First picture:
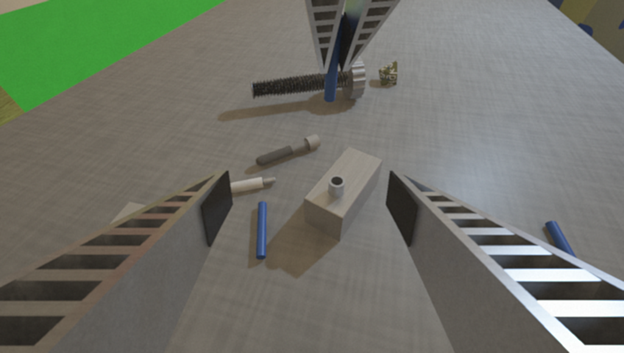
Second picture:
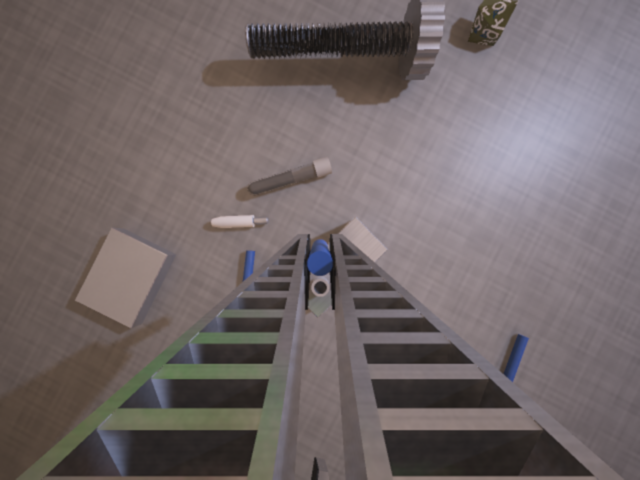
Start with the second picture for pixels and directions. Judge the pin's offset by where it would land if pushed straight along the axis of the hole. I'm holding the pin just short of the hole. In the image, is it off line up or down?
up
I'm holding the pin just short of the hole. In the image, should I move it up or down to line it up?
down
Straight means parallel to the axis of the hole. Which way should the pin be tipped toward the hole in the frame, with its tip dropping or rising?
dropping
